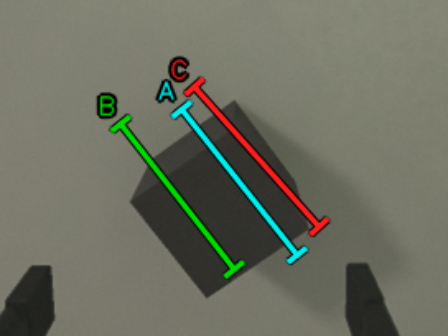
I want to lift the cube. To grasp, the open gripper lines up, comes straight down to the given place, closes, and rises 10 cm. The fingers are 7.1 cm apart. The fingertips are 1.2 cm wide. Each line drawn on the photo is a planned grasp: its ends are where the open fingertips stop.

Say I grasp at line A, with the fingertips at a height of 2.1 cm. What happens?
It's held firmly, and lifts cleanly.
